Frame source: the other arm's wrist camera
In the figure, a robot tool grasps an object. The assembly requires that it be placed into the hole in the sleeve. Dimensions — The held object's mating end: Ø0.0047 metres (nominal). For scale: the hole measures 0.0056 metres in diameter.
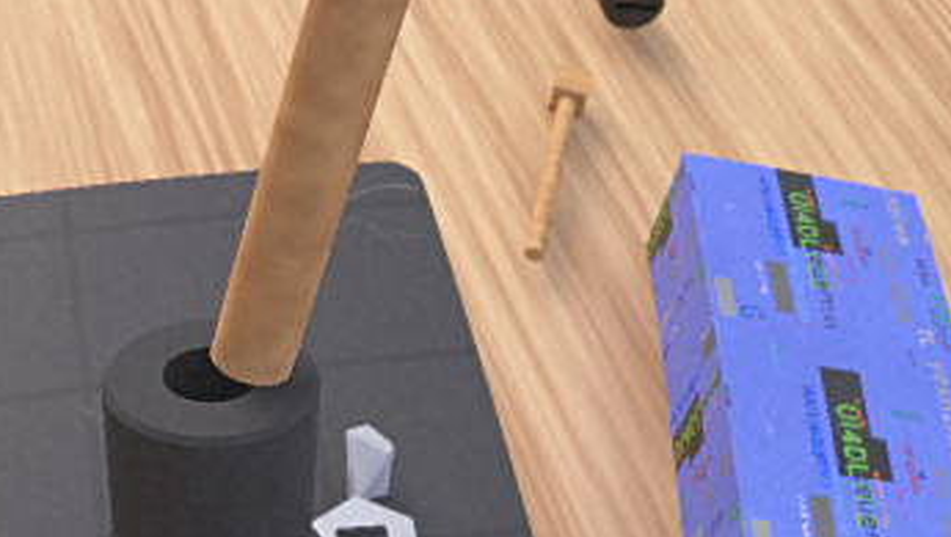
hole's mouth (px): (210, 374)
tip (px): (251, 360)
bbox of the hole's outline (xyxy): [162, 347, 259, 402]
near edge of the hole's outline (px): (210, 402)
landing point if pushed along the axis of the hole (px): (251, 369)
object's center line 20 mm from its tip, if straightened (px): (255, 30)
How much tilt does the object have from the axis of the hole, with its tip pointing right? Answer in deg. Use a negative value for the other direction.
-13
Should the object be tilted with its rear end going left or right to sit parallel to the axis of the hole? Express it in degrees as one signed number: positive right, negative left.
-13
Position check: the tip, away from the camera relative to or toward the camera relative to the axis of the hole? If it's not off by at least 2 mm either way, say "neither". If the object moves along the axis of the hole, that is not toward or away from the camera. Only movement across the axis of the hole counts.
neither
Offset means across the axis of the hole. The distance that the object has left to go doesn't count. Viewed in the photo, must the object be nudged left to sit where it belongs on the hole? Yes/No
Yes
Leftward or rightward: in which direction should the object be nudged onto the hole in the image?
Leftward
